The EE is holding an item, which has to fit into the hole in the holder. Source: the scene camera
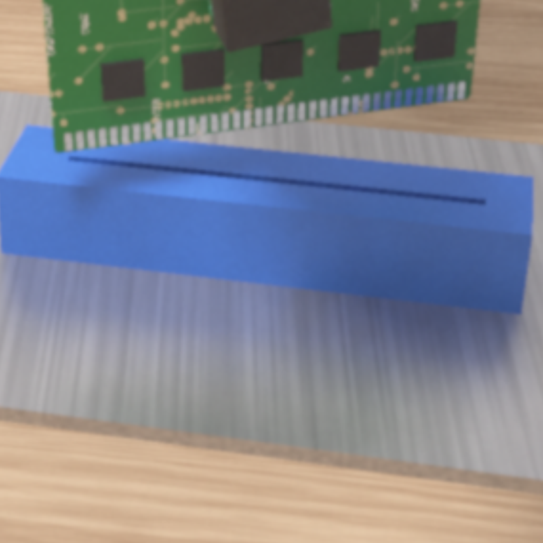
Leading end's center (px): (266, 124)
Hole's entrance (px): (272, 179)
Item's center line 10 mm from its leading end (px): (267, 75)
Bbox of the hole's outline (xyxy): [74, 156, 478, 204]
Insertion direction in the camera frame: [0.00, 0.86, 0.51]
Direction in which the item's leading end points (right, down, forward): [0.02, 0.83, 0.56]
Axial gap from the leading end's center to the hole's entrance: 11.4 mm
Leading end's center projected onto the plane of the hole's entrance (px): (264, 178)
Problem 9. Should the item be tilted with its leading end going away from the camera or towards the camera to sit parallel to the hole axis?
Towards
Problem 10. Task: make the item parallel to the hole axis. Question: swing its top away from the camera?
Yes
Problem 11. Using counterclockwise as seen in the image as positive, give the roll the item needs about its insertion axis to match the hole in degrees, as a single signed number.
-24
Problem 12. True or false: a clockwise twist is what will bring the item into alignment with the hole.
True
